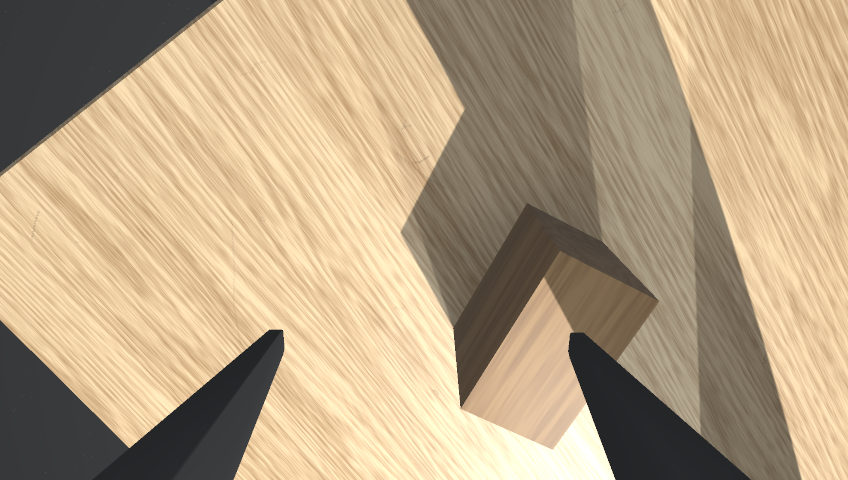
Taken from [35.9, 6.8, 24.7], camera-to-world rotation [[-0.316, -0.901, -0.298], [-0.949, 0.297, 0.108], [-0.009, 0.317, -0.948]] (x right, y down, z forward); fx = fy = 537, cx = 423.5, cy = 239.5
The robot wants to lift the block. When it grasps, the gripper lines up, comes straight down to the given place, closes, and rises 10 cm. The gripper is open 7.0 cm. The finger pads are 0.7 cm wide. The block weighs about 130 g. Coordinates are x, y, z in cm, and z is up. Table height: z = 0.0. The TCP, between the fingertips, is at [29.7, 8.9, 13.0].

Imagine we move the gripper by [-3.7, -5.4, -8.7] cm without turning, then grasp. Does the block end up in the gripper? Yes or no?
Yes
